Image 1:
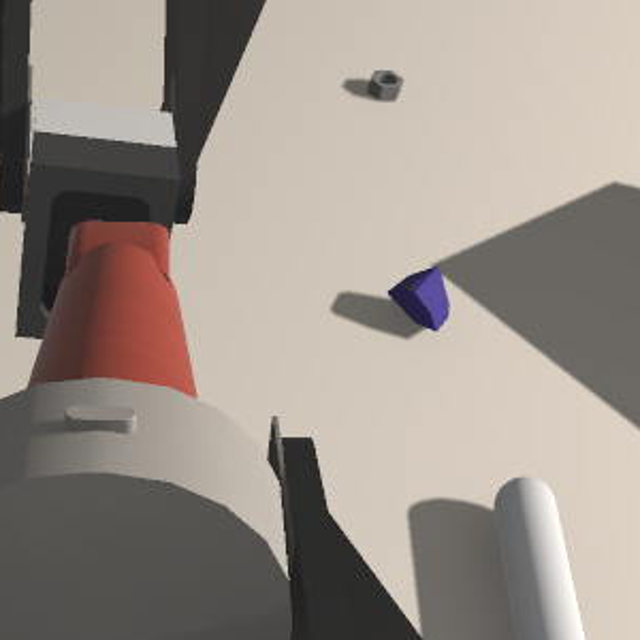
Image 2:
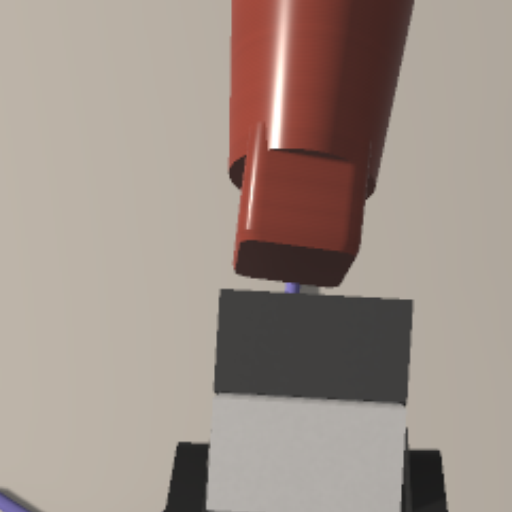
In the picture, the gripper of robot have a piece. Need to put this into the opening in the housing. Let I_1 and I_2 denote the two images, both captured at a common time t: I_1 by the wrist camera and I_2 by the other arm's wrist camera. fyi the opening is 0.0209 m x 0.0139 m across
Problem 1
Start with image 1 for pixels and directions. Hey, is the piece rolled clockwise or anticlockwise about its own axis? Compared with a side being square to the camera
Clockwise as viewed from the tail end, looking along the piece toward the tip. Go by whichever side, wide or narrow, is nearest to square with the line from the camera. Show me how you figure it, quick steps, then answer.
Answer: Across its tip, its midline runs from (73, 283) to (165, 286)
Square to the camera, that would run from (73, 282) to (165, 287)
So it's rolled about 2° anticlockwise
=> anticlockwise
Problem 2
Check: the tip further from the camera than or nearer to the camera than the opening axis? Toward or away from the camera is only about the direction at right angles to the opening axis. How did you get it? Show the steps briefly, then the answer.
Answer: Image 1: tip at (119, 284), opening at (94, 261)
Image 2: tip at (292, 265), opening at (319, 314)
Let g be the gap along the axis, d the offset away from image 1's camera, and s the offset to the right in image 1
s ≈ 3.4 mm
In image 1 it looks 3.2 mm out along the axis: 0.47 g + 0.88 d - 0.02 s = 3.2
In image 2 it looks 5.4 mm out along the axis: 0.99 g - 0.15 d + 0.02 s = 5.4
Solving: g = 5.5 mm, d = 0.8 mm
=> further
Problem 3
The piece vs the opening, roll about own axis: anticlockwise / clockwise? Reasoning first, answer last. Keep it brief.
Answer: Across its tip, its midline runs from (73, 283) to (165, 286)
Matched to the opening, that would run from (73, 278) to (165, 290)
So it's rolled about 7° anticlockwise
=> anticlockwise
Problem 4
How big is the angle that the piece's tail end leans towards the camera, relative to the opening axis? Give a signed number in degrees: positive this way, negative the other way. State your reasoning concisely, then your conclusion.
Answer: If it were straight, the piece would be seen about 29° from end-on
It's seen about 31° from end-on
Its tail end leans 31 - 29 = 2° further from the camera, so its tip points nearer to the camera
=> -2
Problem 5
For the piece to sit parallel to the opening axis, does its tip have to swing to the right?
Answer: no
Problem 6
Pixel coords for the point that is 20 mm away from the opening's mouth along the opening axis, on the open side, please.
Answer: (95, 335)
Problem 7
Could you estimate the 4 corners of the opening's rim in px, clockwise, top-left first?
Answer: (53, 188), (153, 199), (132, 329), (39, 319)
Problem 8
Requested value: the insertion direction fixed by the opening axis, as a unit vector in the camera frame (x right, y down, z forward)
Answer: [-0.02, -0.63, 0.78]
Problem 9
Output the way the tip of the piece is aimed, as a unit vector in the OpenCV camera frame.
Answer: [0.03, -0.65, 0.76]
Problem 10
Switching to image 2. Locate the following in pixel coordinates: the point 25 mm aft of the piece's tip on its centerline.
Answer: (316, 53)
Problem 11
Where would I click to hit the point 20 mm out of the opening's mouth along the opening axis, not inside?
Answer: (330, 141)
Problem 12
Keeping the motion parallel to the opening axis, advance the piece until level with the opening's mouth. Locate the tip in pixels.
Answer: (289, 312)
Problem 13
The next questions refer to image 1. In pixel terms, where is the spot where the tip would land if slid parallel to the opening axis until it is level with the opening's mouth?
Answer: (118, 265)
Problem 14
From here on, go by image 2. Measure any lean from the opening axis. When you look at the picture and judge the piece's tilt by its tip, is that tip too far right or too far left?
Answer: The tip is too far left.
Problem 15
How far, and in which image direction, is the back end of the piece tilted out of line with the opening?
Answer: 3° to the right
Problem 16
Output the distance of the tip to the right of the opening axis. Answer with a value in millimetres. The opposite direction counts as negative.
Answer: -3.5
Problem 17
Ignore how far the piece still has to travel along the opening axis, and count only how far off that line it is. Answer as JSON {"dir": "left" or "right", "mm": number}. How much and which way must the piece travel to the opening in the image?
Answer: {"dir": "right", "mm": 3.5}
